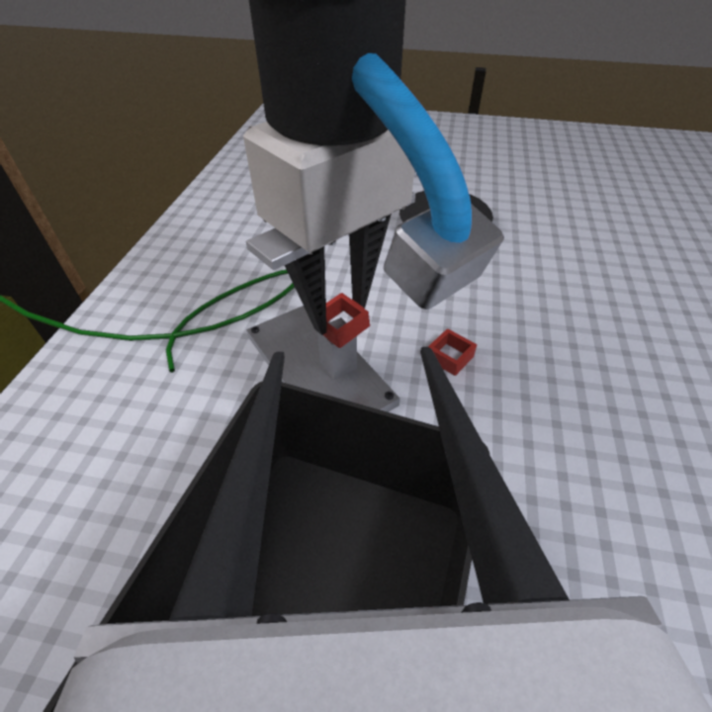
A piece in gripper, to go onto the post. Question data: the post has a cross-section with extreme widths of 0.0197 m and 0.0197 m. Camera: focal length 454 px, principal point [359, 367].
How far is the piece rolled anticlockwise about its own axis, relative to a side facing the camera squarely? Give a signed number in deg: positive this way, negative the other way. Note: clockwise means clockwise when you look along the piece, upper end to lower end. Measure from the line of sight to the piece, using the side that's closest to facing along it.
+32
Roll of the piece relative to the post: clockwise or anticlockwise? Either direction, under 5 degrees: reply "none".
Anticlockwise
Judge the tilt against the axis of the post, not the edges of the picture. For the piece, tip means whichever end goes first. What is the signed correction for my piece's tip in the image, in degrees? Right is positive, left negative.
-6°
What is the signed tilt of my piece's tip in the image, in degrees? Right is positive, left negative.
6°
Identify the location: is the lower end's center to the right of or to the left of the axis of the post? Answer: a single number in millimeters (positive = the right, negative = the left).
+3.6
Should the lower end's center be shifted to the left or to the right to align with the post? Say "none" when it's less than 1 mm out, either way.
Left
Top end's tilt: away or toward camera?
toward
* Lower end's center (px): [342, 326]
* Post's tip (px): [336, 330]
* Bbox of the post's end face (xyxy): [317, 317, 356, 345]
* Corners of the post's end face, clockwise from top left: [317, 328], [341, 317], [356, 333], [332, 345]
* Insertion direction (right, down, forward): [0.00, 0.66, 0.75]
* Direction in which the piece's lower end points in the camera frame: [0.10, 0.61, 0.79]
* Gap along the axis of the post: 5.6 mm
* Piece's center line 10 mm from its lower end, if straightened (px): [341, 315]
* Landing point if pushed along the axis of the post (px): [342, 332]
